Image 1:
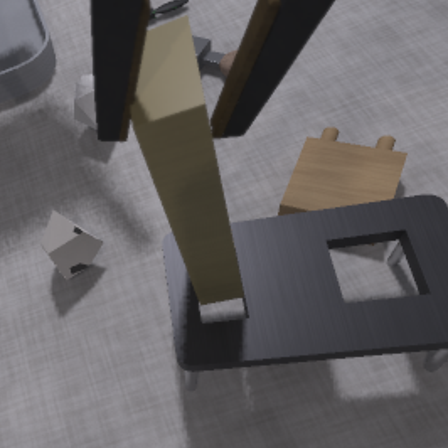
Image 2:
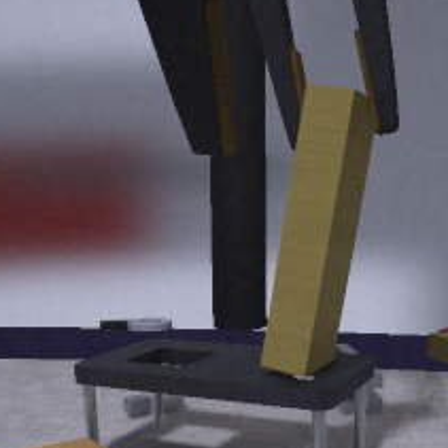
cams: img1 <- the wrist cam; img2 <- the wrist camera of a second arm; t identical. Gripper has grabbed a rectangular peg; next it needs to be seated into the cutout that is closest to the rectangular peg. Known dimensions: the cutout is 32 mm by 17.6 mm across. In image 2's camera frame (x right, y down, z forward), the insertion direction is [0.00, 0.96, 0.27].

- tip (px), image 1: (216, 267)
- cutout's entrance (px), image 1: (219, 285)
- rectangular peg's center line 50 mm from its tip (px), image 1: (195, 191)
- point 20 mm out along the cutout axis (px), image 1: (221, 258)
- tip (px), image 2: (298, 362)
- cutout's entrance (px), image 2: (303, 368)
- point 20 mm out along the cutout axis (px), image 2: (303, 315)
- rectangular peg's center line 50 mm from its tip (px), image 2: (321, 227)
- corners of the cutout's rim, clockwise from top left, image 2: (264, 375), (297, 358), (339, 361), (311, 379)
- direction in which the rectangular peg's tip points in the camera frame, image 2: [-0.16, 0.93, 0.32]
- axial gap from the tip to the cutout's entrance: 3 mm
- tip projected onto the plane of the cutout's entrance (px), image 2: (298, 371)
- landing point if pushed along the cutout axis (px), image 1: (215, 271)
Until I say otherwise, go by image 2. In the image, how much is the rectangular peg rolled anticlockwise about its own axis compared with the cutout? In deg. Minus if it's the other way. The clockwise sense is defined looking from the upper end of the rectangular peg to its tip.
0.0
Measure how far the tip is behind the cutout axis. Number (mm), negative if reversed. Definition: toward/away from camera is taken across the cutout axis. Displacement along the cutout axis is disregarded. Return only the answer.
-6
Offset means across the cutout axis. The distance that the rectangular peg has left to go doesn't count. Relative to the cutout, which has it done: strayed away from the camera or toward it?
toward
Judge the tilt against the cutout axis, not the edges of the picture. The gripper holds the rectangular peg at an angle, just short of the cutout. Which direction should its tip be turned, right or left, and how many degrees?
Right, 9.4 degrees
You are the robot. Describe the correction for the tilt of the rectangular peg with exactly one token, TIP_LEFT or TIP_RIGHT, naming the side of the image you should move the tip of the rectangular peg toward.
TIP_RIGHT
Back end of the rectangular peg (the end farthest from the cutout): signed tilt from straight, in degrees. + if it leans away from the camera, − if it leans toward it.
-3.2°
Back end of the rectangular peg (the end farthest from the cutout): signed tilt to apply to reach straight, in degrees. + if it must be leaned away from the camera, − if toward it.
3.2°
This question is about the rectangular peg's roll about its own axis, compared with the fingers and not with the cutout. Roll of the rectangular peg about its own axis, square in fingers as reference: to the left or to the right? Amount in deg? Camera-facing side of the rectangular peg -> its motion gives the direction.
left, 0.8°
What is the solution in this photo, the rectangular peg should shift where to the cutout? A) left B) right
B
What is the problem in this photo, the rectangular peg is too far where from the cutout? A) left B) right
A
